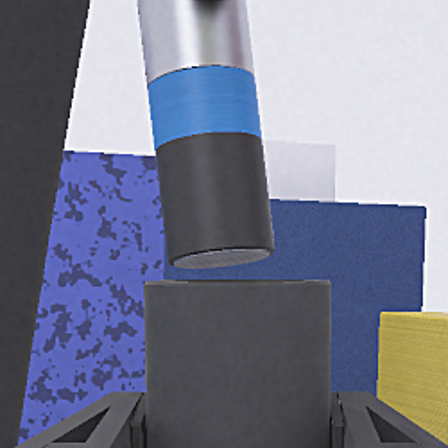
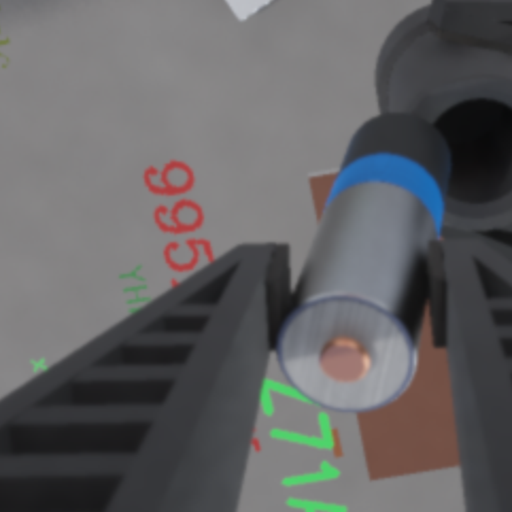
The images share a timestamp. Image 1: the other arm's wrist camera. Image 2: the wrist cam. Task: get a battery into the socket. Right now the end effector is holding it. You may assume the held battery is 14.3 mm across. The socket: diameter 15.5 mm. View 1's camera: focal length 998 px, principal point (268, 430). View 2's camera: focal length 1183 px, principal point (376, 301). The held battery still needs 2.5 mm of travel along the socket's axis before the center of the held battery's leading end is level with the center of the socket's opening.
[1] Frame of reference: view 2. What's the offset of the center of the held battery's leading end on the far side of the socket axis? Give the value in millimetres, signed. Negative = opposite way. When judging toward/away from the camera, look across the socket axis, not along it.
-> -3.5
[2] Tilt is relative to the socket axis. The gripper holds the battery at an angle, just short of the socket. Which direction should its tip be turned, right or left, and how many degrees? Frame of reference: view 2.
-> Left, 10 degrees
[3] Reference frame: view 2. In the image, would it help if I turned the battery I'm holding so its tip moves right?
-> No
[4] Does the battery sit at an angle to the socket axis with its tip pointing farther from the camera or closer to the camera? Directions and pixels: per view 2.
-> closer
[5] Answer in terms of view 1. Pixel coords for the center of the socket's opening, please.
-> (237, 280)
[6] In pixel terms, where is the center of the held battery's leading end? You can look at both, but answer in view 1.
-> (221, 259)
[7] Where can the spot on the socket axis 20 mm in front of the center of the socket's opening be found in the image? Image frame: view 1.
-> (237, 109)
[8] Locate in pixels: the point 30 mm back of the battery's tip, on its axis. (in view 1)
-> (195, 32)
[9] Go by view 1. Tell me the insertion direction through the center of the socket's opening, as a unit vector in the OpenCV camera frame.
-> [0.00, 0.99, 0.17]
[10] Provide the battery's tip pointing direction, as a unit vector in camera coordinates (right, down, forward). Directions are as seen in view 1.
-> [0.12, 0.99, 0.02]
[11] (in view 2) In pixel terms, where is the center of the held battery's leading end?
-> (398, 160)
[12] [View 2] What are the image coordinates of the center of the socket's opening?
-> (479, 155)
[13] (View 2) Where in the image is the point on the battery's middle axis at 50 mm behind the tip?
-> (345, 356)
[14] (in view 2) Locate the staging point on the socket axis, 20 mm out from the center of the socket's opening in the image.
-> (499, 207)
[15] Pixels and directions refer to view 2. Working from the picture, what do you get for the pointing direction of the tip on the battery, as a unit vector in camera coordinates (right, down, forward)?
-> [0.12, -0.50, 0.86]
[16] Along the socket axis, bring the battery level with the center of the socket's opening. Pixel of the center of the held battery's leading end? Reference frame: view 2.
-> (397, 154)
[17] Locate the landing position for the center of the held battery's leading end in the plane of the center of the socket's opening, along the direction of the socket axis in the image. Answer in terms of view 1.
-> (222, 279)
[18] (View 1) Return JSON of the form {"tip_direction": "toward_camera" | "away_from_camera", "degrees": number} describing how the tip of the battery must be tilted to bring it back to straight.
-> {"tip_direction": "away_from_camera", "degrees": 8}
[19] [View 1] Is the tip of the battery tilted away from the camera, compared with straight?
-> No
